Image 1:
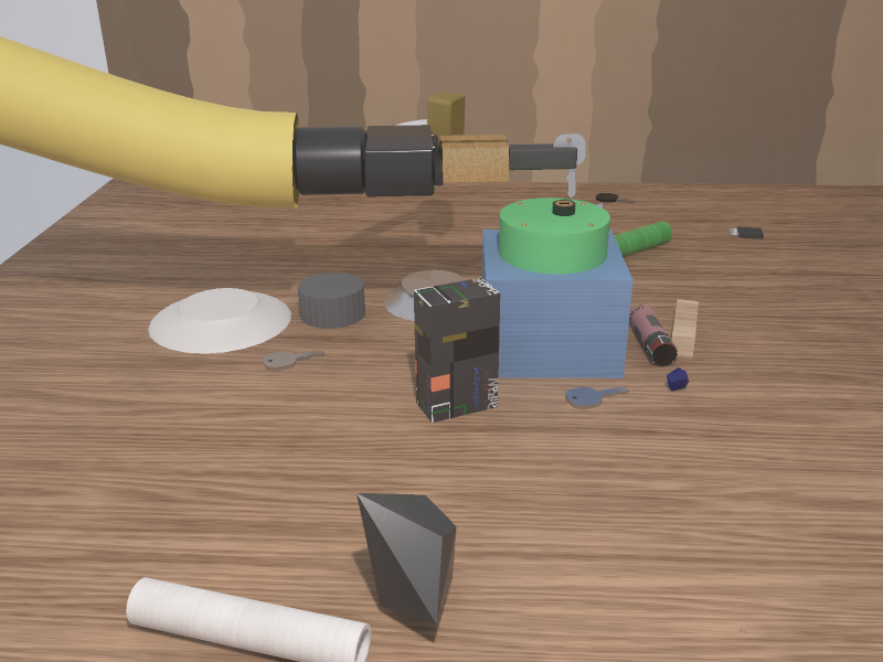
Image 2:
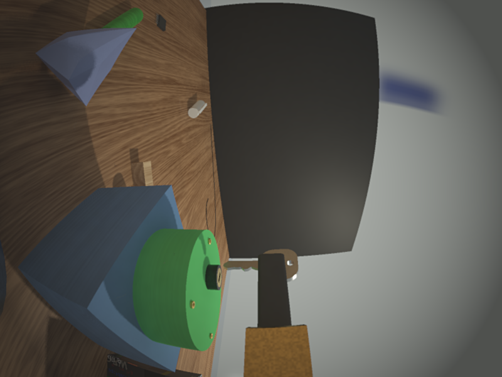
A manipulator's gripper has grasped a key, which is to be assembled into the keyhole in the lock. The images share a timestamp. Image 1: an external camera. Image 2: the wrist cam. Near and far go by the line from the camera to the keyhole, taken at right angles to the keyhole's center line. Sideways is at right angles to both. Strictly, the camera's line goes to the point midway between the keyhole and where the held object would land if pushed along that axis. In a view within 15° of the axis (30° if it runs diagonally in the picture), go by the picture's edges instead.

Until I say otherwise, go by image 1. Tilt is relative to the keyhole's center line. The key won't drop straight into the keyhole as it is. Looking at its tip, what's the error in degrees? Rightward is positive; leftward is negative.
+5°
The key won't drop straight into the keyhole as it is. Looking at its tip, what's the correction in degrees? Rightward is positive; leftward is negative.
-5°
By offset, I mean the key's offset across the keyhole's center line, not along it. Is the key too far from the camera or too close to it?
Too far from the camera, by 6.3 mm.
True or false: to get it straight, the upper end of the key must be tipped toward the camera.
True
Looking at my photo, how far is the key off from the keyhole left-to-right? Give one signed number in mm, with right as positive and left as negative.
+4.9 mm
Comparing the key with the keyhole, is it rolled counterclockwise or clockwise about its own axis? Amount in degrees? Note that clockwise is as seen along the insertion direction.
Hard to tell from this view: probably between 4° clockwise and 27° counterclockwise. A closer look or another angle would help.
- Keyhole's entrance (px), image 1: (564, 203)
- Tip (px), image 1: (570, 197)
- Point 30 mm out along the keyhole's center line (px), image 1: (566, 165)
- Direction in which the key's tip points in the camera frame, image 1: [0.09, 0.93, 0.35]
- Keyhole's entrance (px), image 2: (219, 277)
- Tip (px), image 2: (223, 266)
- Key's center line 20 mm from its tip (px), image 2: (253, 266)
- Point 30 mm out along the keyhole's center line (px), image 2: (264, 277)
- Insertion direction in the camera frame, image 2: [-1.00, 0.03, 0.05]
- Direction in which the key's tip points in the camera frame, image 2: [-0.98, 0.09, 0.17]
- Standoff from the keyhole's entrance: 3.2 mm
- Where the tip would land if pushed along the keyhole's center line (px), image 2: (219, 266)
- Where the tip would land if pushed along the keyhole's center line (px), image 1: (570, 201)
